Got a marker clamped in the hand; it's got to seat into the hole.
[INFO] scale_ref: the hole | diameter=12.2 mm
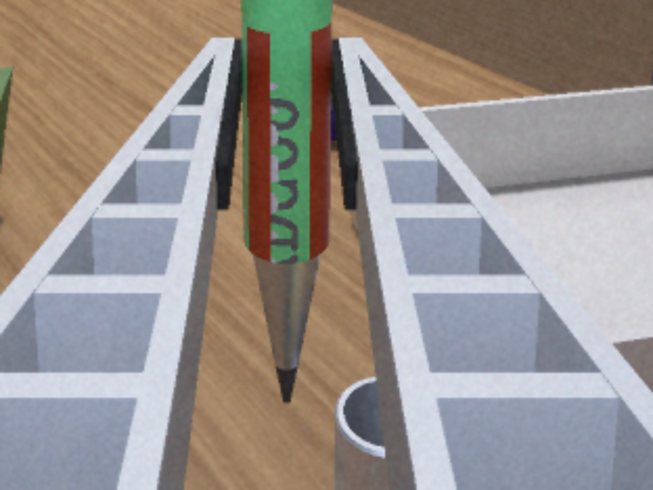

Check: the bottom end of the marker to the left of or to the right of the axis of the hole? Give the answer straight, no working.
Left
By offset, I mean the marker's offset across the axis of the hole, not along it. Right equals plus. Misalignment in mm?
-14 mm
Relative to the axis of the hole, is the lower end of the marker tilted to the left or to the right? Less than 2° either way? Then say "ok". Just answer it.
ok
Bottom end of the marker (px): [286, 400]
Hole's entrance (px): [386, 412]
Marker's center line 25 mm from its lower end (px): [286, 238]
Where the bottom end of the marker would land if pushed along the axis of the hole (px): [286, 411]
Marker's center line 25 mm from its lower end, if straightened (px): [286, 238]
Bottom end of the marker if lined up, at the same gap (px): [387, 401]
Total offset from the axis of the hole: 14 mm
